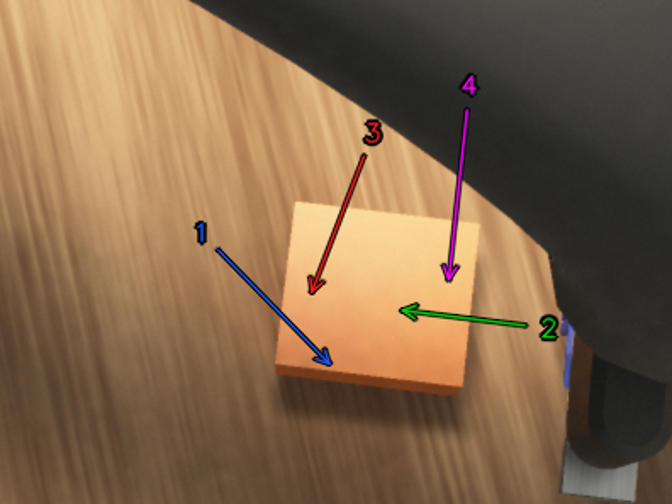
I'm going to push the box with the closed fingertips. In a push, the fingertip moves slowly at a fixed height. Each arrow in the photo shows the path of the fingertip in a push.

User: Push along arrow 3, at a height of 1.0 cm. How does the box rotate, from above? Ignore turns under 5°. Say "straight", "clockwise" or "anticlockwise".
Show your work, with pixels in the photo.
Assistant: The push goes from (364, 155) to (311, 292).
In the photo, it goes mostly down.
The center of mass is at (375, 300).
The push's line passes left of the center of mass.
Pushing down, left of the center of mass, turns it counterclockwise.
Answer: anticlockwise
